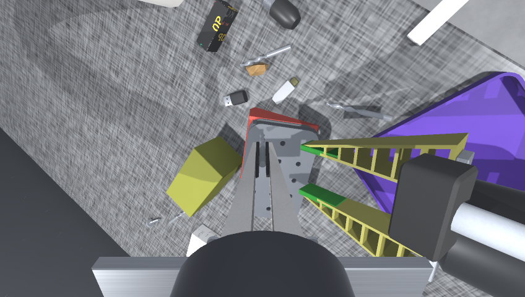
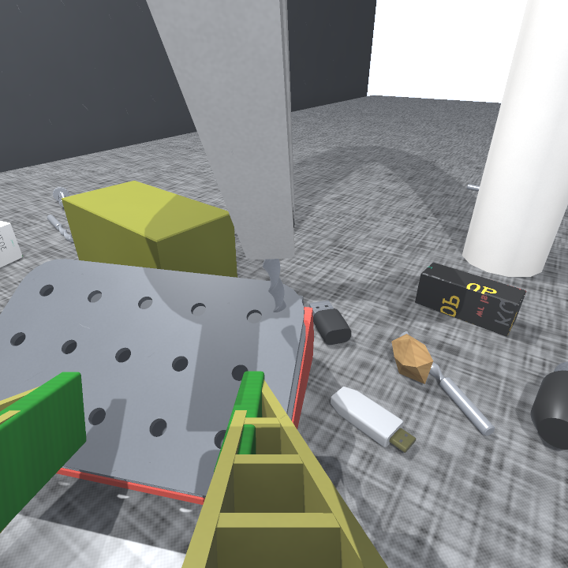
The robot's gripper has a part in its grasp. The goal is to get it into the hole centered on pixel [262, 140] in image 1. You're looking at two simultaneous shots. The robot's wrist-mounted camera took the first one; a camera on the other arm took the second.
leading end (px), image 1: x=262, y=133
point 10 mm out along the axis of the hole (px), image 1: x=262, y=144
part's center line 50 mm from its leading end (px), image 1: x=262, y=156
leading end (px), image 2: x=279, y=308
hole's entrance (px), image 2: x=254, y=316
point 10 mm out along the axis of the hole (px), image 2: x=249, y=302
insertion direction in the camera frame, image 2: [0.09, 0.54, 0.84]
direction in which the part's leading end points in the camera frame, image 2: [0.09, 0.57, 0.82]
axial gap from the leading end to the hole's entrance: 5 mm
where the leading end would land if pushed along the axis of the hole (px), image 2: x=281, y=315
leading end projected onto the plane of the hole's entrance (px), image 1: x=262, y=131

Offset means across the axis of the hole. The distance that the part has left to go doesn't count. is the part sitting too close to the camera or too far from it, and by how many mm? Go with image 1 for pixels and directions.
too close to the camera, 10 mm

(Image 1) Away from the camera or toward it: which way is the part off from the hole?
toward

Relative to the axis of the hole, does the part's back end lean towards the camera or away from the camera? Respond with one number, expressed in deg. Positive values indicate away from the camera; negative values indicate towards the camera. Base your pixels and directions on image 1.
0
